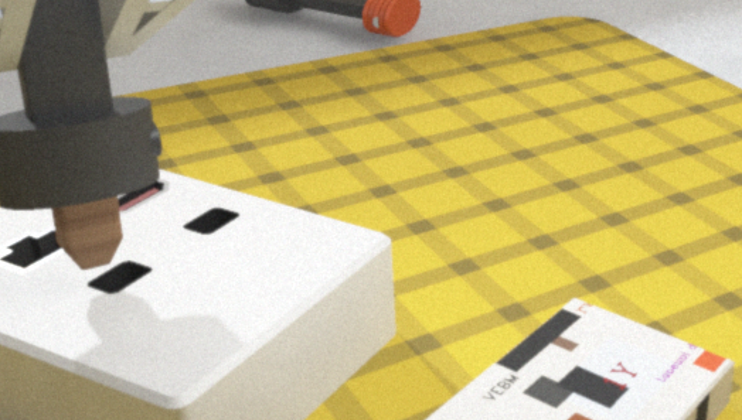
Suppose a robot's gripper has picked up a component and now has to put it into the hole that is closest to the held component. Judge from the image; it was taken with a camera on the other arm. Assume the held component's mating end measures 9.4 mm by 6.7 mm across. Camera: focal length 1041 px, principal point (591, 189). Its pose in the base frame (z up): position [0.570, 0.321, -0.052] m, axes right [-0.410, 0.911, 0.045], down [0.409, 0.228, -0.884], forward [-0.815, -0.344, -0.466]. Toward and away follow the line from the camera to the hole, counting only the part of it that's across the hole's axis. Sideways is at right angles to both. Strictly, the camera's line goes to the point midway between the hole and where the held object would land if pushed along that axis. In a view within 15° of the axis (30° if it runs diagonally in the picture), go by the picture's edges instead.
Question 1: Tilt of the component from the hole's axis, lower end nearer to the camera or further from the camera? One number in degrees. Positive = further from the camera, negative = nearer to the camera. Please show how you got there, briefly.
If it were straight, the component would be seen about 60° from end-on
It's seen about 64° from end-on
Its tail end leans 64 - 60 = 4° further from the camera, so its lower end points nearer to the camera
Answer: -4
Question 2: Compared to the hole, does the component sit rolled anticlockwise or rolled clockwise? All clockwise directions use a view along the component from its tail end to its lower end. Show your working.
Across its lower end, its midline runs from (79, 267) to (108, 260)
Matched to the hole, that would run from (82, 269) to (105, 258)
So it's rolled about 27° clockwise
Answer: Clockwise
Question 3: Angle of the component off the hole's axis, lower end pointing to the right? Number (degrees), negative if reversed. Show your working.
Lower end at (94, 263)
30 mm back along its center line: (67, 95)
If it were straight, that would be at (59, 100)
The difference has a component of 8.4 px to the right
At about 7.07 px/mm, that's 8.4 / 7.07 = 1.2 mm
Its tail end leans asin(1.2 / 30) = 2° that way, so its lower end points to the left
Answer: -2
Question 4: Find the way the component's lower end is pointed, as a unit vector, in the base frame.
[0.07, 0.03, -1.00]
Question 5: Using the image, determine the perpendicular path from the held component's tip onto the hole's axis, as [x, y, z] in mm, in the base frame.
[-3.3, 1.6, 0.0]
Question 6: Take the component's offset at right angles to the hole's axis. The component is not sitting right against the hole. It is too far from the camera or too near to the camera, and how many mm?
Too near to the camera, by 0.8 mm.
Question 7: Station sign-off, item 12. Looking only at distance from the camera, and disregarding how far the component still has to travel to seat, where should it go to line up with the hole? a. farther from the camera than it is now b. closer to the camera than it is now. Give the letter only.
a
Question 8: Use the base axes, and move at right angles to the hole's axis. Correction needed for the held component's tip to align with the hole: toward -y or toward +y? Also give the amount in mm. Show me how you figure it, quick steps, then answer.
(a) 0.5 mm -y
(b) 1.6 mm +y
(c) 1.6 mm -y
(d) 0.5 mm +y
Move to the right ≈ 3.6 mm, along [-0.78, 0.62, 0.00]
Move further from the camera ≈ 0.8 mm, along [-0.62, -0.78, 0.00]
y: 3.6 × 0.62 + 0.8 × -0.78 = 1.6 mm
Answer: b
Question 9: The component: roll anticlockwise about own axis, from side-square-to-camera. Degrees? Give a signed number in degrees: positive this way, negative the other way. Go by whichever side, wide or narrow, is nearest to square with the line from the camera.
12
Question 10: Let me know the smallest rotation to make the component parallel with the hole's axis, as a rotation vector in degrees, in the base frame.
[-2, 4, 0]
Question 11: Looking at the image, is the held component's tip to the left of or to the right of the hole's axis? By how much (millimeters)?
Left, 3.6 mm
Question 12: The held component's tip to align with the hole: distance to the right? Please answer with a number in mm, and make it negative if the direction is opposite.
3.6
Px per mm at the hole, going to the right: 6.3
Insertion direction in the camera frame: [-0.04, 0.88, 0.47]
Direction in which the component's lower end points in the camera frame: [-0.05, 0.92, 0.40]
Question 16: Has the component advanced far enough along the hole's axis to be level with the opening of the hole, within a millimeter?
No
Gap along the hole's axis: 4.1 mm
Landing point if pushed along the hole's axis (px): (98, 283)
